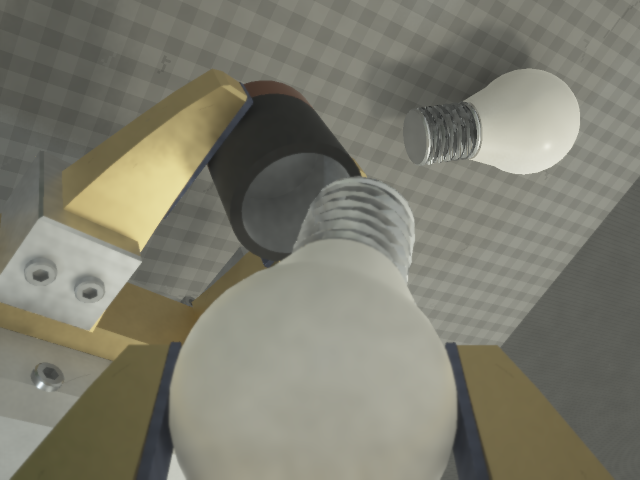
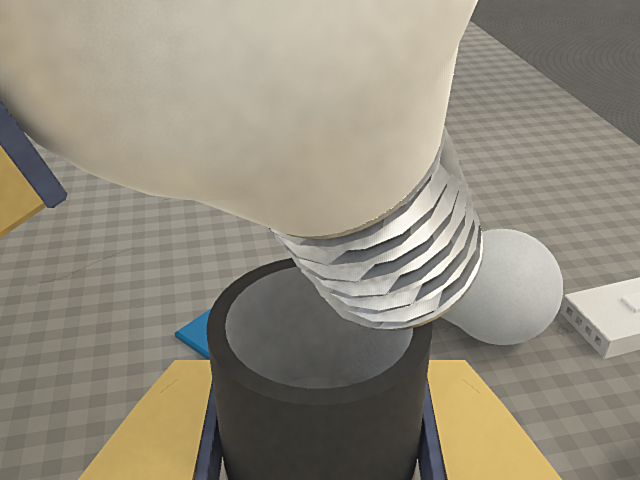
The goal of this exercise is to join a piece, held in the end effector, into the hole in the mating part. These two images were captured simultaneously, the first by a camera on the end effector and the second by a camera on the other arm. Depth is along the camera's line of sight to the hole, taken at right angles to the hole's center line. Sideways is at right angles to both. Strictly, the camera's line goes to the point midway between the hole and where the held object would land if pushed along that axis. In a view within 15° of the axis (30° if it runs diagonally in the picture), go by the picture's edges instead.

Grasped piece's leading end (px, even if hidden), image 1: x=362, y=221
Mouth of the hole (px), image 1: x=298, y=205
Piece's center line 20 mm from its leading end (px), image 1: x=339, y=305
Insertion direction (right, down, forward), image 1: [-0.32, -0.56, 0.76]
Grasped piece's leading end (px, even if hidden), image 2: x=401, y=257
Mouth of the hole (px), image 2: x=319, y=319
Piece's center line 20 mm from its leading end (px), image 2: x=322, y=120
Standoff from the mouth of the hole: 4.3 mm
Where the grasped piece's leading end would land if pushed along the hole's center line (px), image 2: x=398, y=292
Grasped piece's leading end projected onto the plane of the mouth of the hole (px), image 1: x=352, y=206
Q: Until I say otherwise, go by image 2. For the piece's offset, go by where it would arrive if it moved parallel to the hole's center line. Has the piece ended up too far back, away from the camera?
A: Yes
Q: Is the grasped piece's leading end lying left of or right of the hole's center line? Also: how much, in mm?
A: 7.7 mm right
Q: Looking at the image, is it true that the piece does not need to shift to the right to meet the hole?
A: Yes
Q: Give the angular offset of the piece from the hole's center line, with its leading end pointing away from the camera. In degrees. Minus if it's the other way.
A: 22
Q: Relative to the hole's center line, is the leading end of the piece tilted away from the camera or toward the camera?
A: Away
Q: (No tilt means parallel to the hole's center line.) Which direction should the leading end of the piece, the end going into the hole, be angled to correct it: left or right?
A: left
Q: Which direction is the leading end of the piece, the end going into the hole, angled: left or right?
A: right
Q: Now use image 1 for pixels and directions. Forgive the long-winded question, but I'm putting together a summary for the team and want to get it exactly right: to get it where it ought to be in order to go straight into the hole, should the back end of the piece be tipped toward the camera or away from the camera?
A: Away
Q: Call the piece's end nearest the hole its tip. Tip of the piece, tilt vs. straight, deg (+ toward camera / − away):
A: -15°
